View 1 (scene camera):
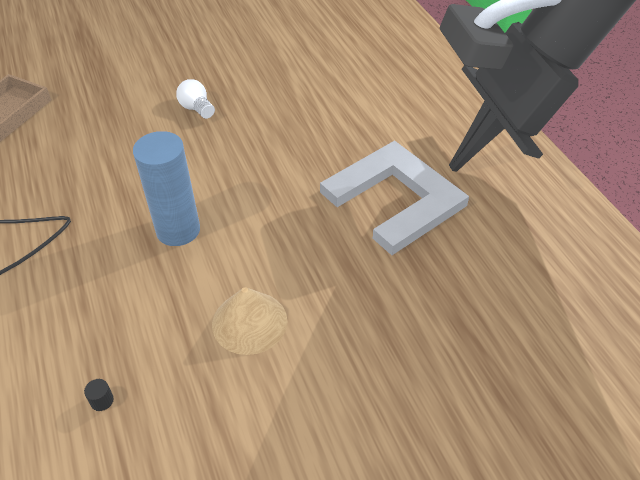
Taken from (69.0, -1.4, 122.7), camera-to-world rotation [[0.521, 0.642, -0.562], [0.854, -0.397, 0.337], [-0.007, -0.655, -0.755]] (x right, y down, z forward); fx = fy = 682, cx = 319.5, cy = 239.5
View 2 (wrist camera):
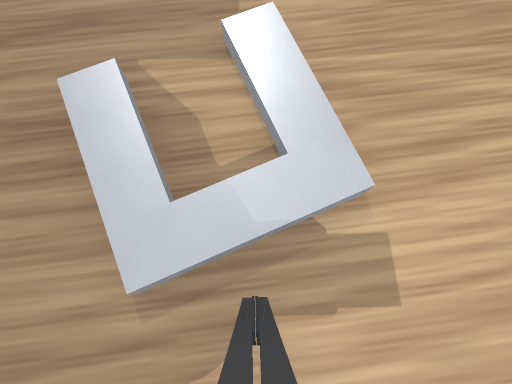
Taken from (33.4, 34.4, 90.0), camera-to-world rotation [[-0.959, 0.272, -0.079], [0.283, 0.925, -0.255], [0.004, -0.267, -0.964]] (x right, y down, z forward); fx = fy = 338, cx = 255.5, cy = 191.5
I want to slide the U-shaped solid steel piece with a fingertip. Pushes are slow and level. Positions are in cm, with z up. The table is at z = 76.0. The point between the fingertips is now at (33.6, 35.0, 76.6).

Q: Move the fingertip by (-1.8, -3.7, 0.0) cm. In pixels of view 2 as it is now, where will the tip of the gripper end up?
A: (272, 197)

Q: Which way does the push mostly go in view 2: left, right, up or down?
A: up

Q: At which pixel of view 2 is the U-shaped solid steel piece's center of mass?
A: (217, 150)

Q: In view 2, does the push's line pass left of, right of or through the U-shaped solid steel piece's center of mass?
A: Right of it

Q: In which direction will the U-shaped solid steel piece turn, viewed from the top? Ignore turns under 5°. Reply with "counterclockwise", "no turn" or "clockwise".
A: counterclockwise

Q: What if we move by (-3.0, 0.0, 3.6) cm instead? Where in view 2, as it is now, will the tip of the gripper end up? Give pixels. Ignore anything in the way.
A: (356, 276)
